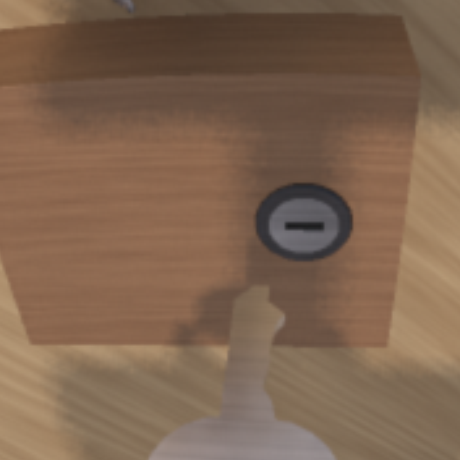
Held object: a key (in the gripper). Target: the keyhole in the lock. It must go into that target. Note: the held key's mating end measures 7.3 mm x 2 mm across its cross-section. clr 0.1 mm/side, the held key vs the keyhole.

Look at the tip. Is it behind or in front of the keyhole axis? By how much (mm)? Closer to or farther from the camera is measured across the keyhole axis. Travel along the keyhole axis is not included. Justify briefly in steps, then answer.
Tip at [261, 290], keyhole at [304, 226]
Gap along the axis ≈ 33.7 mm
Pushed straight in, it lands at [267, 160]
Its miss has a component of 64.8 px toward the viewer
Scale that way ≈ 4.38 px/mm
Offset = 64.8 / 4.38 = 14.8 mm
=> In front, 14.8 mm
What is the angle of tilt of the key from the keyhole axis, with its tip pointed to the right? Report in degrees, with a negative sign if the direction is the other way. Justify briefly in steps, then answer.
Tip at [261, 290]
20 mm back along its center line: [251, 402]
If it were straight, that would be at [255, 400]
The difference has a component of 4.7 px to the left
At about 7.94 px/mm, that's 4.7 / 7.94 = 0.6 mm
Its rear end leans asin(0.6 / 20) = 2° that way, so its tip points to the right
=> 2
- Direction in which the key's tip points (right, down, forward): [0.08, -0.76, 0.64]
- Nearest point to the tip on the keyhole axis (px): [305, 359]
